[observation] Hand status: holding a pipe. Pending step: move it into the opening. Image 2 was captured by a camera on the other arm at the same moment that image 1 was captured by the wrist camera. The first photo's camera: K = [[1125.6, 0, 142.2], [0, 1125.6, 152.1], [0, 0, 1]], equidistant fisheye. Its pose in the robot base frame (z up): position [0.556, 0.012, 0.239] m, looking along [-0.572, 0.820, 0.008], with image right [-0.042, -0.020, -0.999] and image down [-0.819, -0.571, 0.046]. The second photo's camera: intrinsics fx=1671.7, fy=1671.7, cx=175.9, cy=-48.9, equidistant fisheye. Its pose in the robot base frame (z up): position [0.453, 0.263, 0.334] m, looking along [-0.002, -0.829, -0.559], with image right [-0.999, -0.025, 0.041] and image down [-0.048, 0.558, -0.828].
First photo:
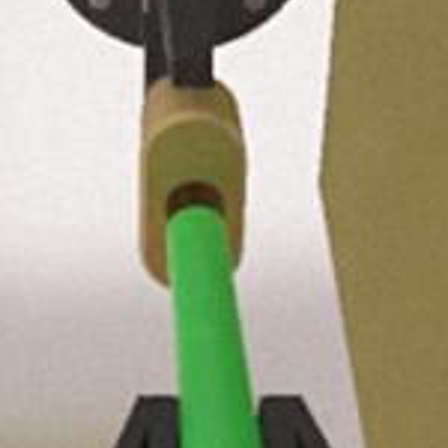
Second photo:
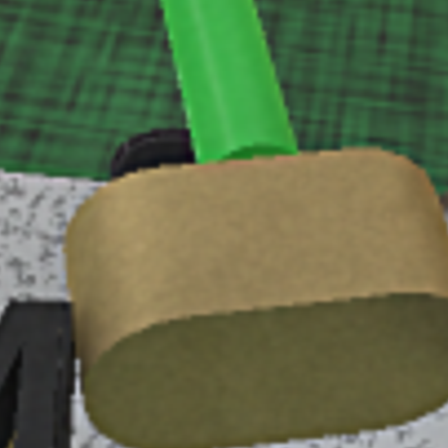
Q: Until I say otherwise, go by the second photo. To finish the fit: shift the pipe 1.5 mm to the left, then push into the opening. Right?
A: Yes. It's already straight, so go ahead.
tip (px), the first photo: (196, 233)
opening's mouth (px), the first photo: (195, 207)
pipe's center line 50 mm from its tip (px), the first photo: (220, 440)
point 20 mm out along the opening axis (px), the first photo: (199, 273)
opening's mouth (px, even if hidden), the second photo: (247, 226)
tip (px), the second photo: (254, 183)
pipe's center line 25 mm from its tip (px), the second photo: (212, 22)
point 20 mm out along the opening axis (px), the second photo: (213, 83)
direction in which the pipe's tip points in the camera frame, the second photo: [0.14, 0.56, -0.82]
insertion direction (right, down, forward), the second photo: [0.14, 0.58, -0.81]
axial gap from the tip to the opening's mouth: 5.5 mm
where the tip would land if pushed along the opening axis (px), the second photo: (265, 225)
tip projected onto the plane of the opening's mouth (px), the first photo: (195, 216)
